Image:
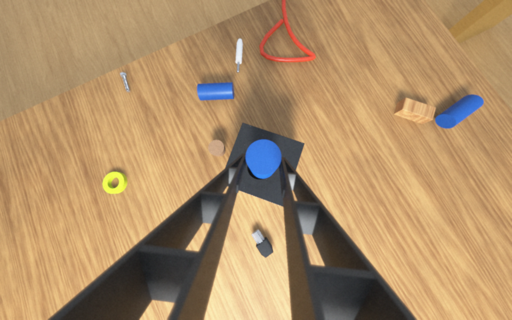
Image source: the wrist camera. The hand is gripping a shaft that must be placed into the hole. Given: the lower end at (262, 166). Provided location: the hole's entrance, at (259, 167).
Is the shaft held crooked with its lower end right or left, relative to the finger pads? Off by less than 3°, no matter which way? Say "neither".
neither
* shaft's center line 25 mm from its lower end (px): (263, 162)
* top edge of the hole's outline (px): (259, 155)
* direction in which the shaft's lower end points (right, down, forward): [0.03, 0.15, 0.99]
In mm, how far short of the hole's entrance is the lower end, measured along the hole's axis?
Can't tell exactly when looking along the axis: about 3 to 22 mm. A side view would help.
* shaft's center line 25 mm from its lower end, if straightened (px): (263, 162)
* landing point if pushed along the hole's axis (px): (262, 167)
